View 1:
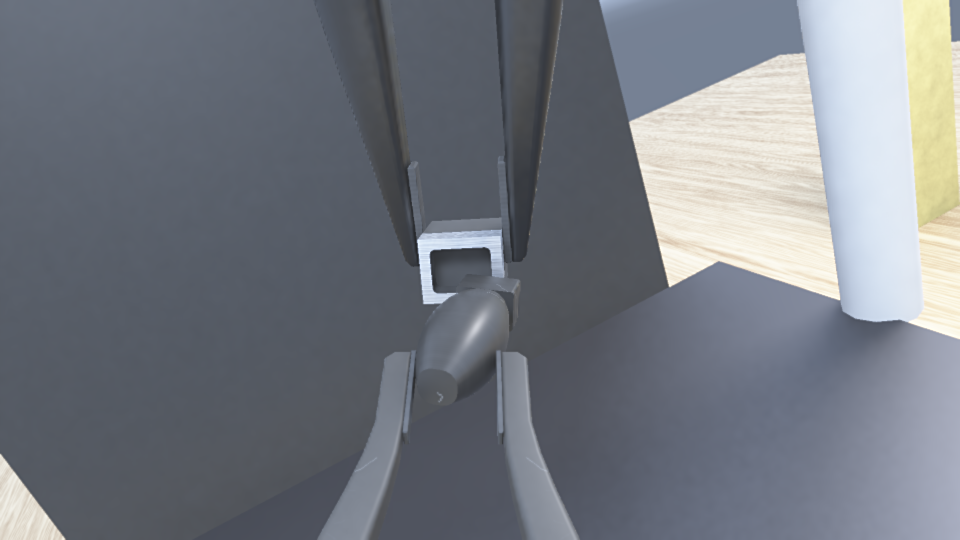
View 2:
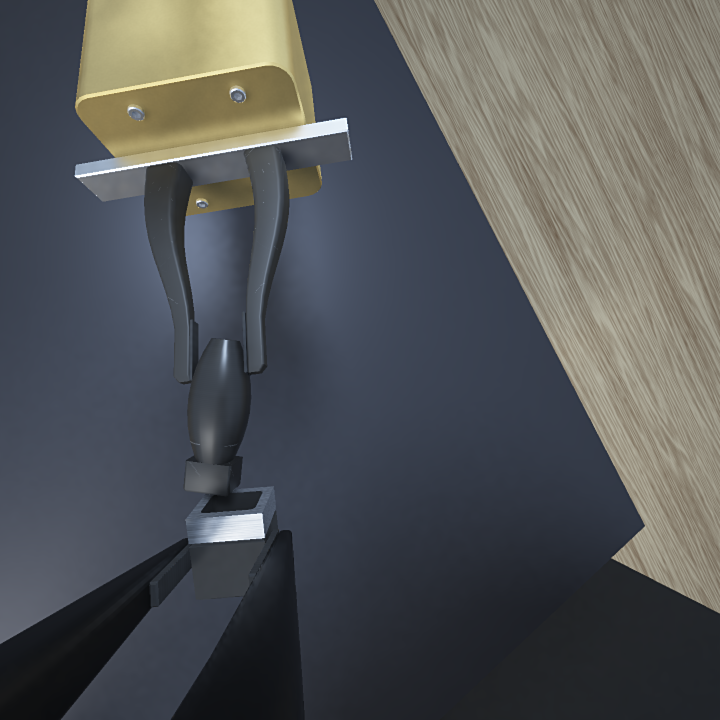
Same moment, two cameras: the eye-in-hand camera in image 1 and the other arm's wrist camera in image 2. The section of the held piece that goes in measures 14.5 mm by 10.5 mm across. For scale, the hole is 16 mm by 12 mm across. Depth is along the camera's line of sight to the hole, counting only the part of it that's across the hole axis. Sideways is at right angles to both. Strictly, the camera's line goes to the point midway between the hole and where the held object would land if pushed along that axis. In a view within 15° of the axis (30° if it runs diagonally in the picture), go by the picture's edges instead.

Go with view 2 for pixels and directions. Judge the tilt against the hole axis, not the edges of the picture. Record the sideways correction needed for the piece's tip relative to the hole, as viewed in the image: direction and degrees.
Right, 11°

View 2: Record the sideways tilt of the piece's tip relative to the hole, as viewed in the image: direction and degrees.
Left, 11°

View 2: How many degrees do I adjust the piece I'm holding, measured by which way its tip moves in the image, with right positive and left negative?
11°

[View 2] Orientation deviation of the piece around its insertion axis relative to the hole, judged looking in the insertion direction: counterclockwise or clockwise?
clockwise

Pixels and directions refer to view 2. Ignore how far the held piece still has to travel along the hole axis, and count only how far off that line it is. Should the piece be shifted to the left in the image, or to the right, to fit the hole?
It should be shifted to the right.

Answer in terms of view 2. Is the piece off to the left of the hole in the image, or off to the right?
It's off to the left.

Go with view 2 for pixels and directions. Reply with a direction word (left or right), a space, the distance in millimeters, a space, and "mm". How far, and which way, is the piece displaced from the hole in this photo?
left 5.4 mm

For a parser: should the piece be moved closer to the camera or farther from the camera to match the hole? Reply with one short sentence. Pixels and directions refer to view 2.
It should be moved closer to the camera.
